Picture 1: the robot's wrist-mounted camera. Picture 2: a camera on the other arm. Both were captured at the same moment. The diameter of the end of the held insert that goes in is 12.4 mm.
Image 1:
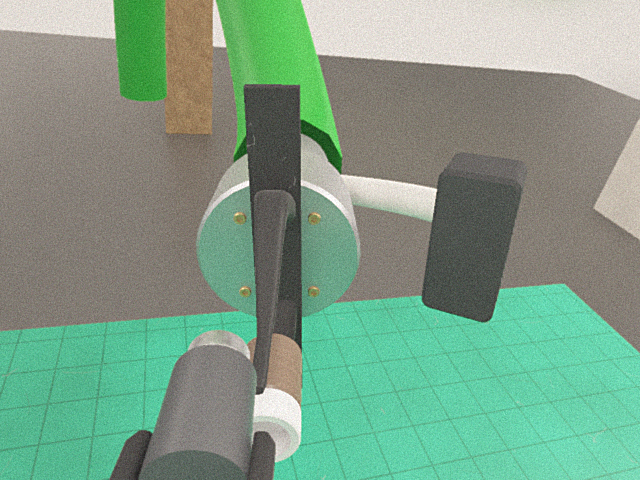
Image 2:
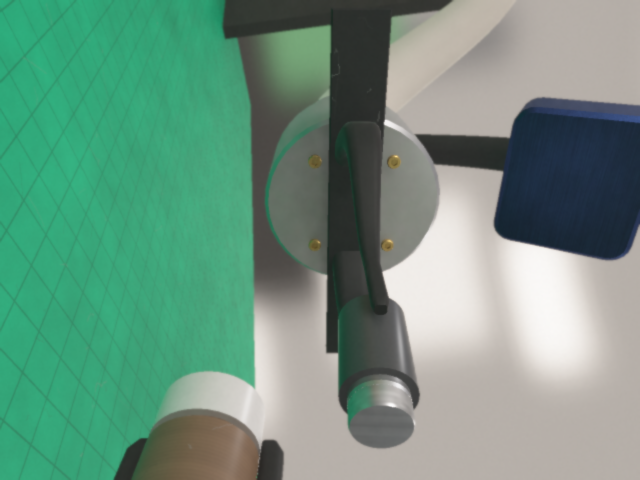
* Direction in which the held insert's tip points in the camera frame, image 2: [-0.04, 0.50, -0.87]

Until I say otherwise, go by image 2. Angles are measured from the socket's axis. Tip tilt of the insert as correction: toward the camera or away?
As correction, the tip should be tilted 3° toward the camera.

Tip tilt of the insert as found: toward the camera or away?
As found, the tip is tilted 3° away from the camera.
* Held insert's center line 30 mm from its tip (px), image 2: [371, 321]
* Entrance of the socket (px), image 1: [264, 440]
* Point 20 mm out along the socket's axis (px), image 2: [234, 333]
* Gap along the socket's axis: 3.0 mm
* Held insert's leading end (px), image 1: [219, 353]

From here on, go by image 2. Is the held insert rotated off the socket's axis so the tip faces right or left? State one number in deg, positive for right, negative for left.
-2

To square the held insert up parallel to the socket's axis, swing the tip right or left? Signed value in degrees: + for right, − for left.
+2

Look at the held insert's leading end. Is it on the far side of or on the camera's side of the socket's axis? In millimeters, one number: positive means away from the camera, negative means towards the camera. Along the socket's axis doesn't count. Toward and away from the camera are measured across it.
+6.3
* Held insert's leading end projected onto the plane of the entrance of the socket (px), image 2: [383, 441]
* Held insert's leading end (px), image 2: [381, 427]
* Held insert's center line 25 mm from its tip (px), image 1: [199, 458]
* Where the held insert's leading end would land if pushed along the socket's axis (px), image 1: [221, 343]
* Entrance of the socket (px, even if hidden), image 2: [214, 408]

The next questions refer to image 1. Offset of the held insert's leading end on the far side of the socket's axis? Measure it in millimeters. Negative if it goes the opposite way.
-27.4

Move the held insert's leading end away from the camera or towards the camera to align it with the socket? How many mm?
Away, 27.4 mm
